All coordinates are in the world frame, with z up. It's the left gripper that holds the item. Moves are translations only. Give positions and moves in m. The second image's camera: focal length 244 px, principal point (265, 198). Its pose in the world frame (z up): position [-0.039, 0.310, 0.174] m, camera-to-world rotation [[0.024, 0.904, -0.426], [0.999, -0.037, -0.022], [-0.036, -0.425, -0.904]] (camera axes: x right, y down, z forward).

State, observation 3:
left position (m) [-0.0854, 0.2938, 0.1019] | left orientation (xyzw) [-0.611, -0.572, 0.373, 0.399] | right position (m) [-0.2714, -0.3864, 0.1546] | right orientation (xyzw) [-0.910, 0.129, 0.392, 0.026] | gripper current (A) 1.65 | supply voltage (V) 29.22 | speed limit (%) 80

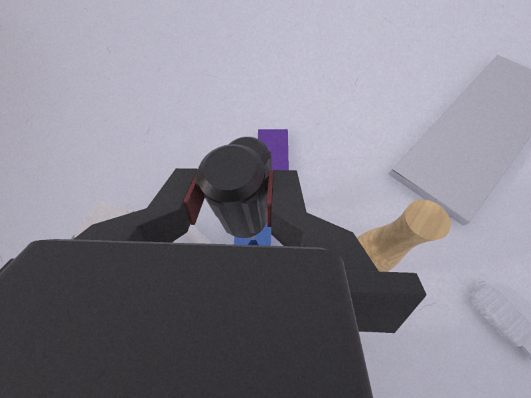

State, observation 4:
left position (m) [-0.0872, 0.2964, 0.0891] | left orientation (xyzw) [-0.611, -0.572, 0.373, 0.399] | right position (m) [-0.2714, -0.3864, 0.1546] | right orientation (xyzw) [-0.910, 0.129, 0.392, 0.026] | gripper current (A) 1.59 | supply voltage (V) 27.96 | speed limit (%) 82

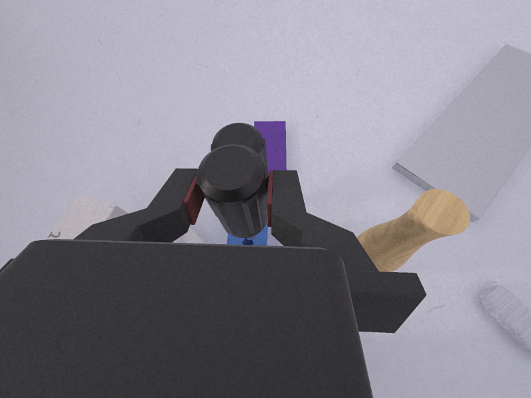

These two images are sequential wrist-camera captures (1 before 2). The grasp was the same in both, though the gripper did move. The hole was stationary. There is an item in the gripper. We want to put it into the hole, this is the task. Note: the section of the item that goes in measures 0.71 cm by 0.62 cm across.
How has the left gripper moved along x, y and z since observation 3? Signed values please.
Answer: [-0.0018, 0.0026, -0.0128]
